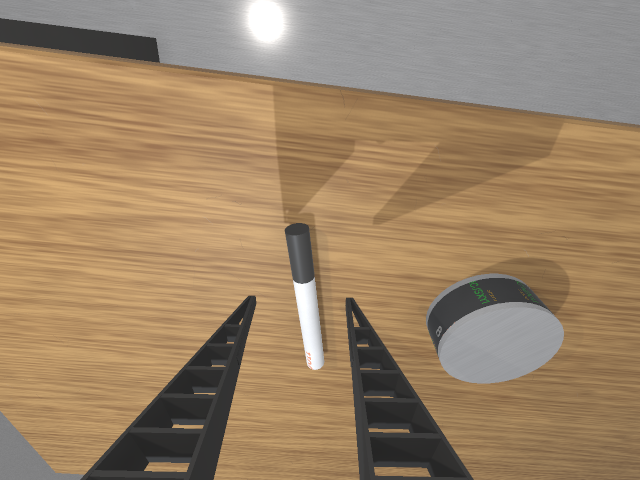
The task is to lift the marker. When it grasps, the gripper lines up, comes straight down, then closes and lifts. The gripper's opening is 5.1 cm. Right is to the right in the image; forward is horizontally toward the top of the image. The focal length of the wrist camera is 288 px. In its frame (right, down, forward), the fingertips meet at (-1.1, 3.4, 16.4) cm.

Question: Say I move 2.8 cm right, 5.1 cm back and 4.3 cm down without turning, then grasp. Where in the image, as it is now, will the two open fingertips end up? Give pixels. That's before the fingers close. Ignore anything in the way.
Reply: (309, 309) and (374, 310)

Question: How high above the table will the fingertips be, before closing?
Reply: 0.8 cm

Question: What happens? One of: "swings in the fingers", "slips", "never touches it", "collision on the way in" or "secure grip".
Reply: collision on the way in

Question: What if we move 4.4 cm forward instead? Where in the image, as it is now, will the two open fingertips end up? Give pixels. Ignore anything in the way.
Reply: (245, 233) and (349, 235)

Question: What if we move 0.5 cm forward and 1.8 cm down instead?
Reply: (260, 272) and (344, 274)

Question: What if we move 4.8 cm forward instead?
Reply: (244, 225) and (350, 227)

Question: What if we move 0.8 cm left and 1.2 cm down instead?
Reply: (246, 285) and (330, 287)

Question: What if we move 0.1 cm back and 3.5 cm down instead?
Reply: (266, 264) and (342, 265)

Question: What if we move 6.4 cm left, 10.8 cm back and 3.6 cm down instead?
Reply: (206, 360) and (264, 361)
